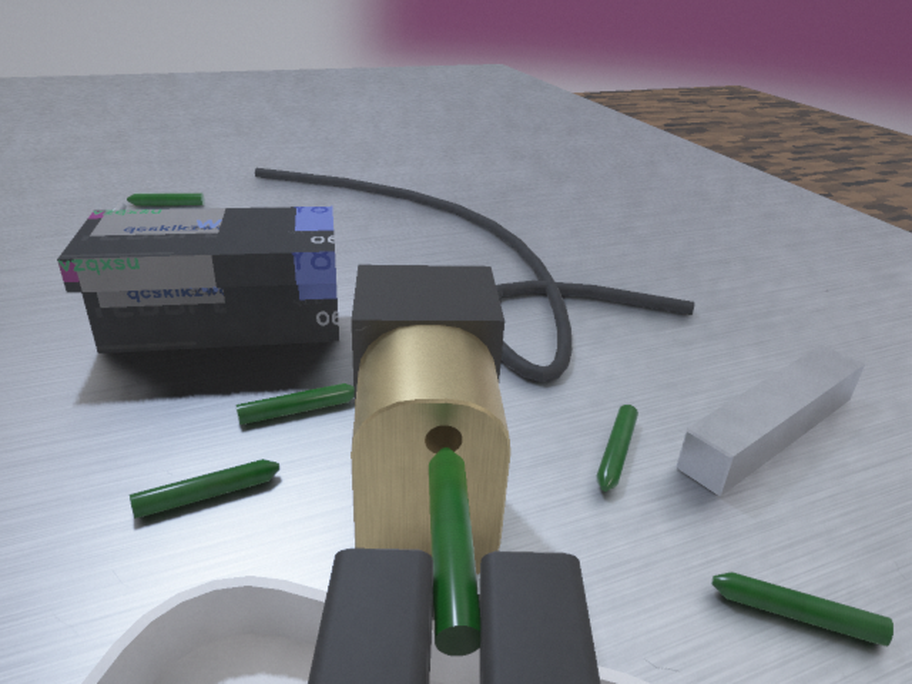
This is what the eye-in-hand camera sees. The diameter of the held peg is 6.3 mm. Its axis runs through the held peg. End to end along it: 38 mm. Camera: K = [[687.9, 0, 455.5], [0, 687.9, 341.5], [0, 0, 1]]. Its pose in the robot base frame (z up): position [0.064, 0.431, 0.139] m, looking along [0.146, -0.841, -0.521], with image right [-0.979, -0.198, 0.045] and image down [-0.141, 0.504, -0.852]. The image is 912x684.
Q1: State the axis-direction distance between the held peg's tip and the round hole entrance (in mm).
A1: 3.3 mm
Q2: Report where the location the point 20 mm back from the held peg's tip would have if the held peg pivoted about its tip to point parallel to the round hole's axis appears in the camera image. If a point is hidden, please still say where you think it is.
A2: (452, 539)
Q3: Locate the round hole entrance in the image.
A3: (443, 440)
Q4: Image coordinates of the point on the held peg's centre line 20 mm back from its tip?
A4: (451, 538)
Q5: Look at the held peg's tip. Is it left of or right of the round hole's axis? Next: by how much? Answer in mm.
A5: Right, 0.2 mm
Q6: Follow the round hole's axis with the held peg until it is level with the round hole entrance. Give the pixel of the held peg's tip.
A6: (444, 440)
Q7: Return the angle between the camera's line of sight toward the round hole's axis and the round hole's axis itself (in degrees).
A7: 40°
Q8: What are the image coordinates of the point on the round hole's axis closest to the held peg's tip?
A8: (444, 452)
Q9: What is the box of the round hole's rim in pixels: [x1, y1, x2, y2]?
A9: [424, 425, 462, 454]
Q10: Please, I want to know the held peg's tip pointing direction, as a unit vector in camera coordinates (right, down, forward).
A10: [-0.06, -0.51, 0.86]
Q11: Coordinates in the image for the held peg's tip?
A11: (445, 452)
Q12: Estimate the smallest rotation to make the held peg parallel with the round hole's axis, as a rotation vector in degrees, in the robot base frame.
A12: [-1, 0, 1]
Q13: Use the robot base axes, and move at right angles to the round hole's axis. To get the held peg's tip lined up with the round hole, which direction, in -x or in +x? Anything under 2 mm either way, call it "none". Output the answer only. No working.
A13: none
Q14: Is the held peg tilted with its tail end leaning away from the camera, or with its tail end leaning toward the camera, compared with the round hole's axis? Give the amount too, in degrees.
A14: Toward, 1°
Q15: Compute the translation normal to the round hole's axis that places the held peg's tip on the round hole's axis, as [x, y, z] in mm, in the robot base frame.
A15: [0.2, 0.0, 0.0]
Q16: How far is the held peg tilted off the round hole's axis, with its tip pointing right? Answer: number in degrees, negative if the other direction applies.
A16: 0
